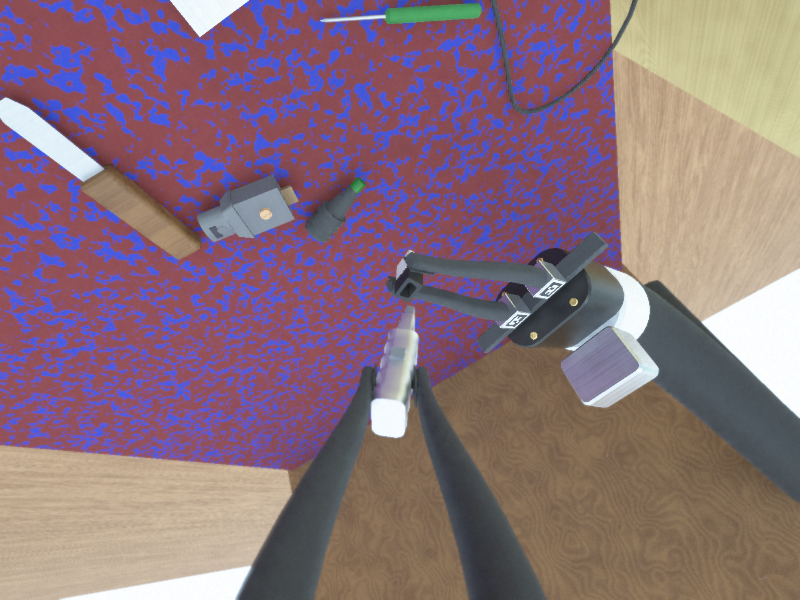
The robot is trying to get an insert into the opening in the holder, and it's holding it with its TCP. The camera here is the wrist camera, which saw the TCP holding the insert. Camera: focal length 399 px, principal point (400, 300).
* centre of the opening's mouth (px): (408, 290)
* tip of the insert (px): (410, 312)
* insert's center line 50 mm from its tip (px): (390, 405)
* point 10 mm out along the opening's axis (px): (407, 304)
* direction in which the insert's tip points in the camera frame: [0.15, -0.57, 0.81]
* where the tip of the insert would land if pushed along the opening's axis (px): (411, 294)
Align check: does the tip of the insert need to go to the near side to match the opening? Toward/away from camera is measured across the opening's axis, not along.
yes
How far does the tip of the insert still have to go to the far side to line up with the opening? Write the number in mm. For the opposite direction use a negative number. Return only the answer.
-1.9
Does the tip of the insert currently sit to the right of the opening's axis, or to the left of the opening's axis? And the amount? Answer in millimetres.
right, 1.3 mm
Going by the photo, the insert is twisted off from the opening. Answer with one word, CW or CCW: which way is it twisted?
CCW
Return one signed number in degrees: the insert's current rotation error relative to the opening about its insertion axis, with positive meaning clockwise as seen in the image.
-30.4
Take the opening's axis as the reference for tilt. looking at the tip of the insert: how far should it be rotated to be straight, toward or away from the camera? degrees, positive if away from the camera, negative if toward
-2.6°
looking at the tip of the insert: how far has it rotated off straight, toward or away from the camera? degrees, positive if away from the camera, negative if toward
+2.6°
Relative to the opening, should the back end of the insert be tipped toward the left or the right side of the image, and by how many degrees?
Toward the right side, 5.9 degrees
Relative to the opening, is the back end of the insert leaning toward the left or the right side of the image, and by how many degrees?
Toward the left side, 5.9 degrees
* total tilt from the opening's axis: 6.5 degrees
